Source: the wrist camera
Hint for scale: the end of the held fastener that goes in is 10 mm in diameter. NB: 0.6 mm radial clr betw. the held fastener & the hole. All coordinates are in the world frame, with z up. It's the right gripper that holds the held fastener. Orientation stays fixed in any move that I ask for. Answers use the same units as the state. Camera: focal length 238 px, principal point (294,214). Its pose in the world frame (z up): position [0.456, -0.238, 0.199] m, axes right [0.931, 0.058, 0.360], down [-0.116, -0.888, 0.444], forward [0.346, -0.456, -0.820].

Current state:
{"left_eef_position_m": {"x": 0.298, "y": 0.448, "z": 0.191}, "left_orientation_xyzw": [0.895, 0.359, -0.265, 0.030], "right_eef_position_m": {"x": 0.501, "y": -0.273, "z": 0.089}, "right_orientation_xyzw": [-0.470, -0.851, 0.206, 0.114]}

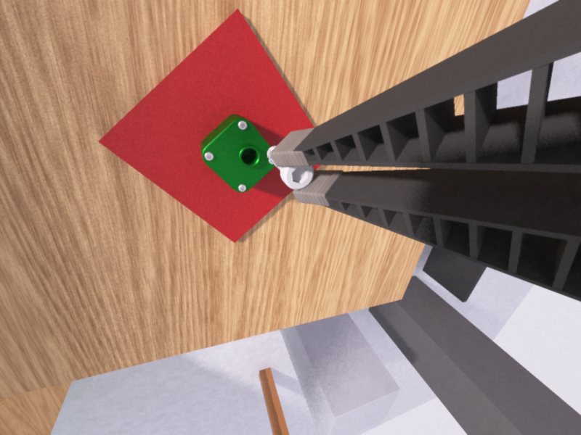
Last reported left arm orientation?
[0.895, 0.359, -0.265, 0.030]
